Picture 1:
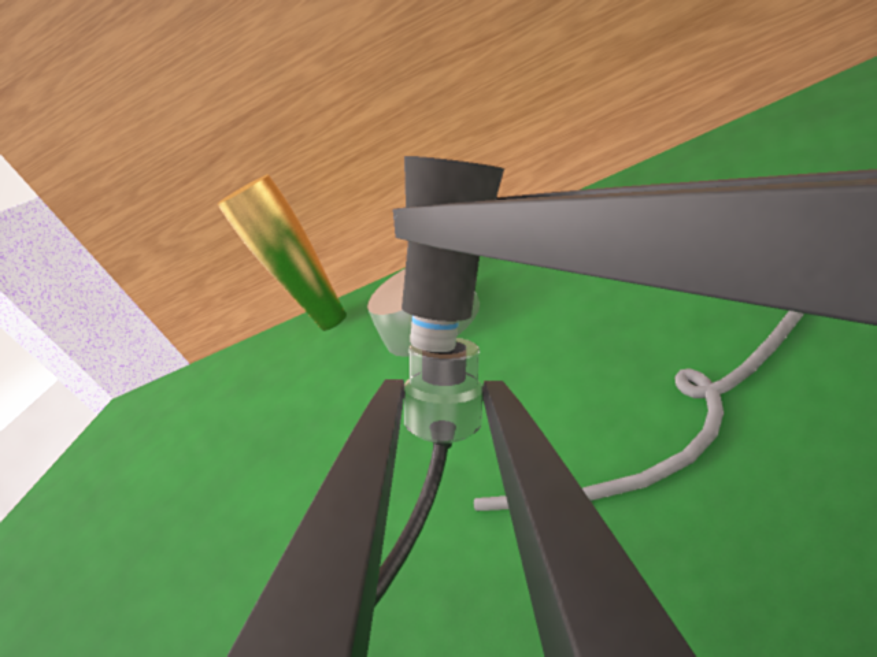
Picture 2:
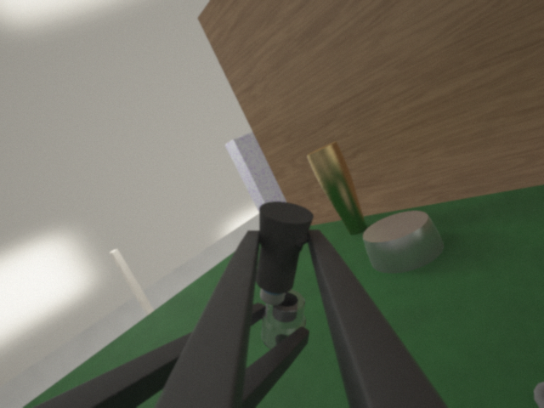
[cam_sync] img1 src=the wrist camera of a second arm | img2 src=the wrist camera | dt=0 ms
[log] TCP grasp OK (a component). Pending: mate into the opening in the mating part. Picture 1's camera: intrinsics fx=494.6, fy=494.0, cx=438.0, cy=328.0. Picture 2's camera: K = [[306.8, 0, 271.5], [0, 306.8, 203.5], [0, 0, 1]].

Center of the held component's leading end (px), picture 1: [432, 344]
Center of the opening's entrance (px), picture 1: [444, 346]
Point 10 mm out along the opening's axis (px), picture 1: [445, 311]
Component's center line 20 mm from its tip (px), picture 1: [441, 267]
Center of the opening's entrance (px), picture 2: [285, 299]
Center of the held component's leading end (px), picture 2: [272, 297]
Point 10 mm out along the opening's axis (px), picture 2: [287, 281]
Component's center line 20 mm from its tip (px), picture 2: [278, 261]
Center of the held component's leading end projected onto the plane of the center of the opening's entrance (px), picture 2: [271, 302]
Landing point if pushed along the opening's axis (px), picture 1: [432, 355]
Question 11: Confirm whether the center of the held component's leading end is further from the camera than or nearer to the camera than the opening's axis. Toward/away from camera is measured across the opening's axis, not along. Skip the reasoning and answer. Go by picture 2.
Nearer
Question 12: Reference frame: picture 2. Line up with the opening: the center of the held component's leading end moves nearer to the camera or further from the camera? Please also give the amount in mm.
3.8 mm further
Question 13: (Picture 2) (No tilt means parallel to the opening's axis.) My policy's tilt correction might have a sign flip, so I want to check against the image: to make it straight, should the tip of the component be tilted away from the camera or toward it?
The tip should be tilted toward the camera.
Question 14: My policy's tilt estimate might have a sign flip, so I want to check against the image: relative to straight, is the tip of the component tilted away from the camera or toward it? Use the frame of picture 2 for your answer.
The tip is tilted away from the camera.
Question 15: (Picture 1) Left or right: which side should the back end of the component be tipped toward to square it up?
Left
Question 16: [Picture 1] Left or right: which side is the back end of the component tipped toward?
Right
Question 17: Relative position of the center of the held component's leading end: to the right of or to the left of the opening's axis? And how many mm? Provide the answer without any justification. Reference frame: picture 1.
3.1 mm left
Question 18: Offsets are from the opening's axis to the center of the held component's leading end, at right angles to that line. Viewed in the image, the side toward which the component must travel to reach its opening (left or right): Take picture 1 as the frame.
Right
